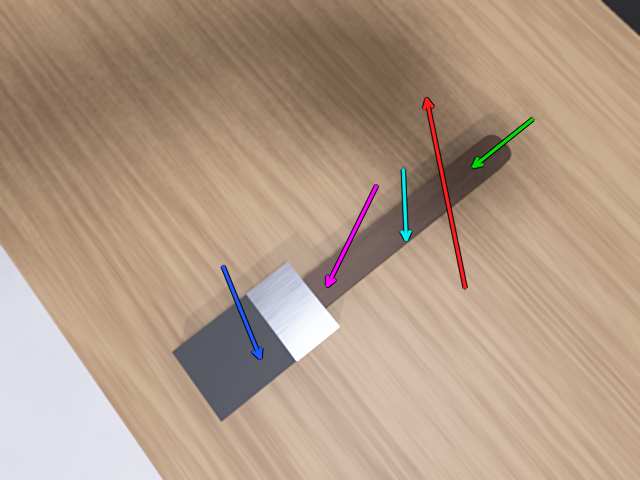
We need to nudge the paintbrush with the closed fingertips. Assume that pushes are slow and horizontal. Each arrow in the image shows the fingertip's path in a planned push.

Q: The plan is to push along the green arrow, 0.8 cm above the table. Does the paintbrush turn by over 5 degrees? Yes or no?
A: No
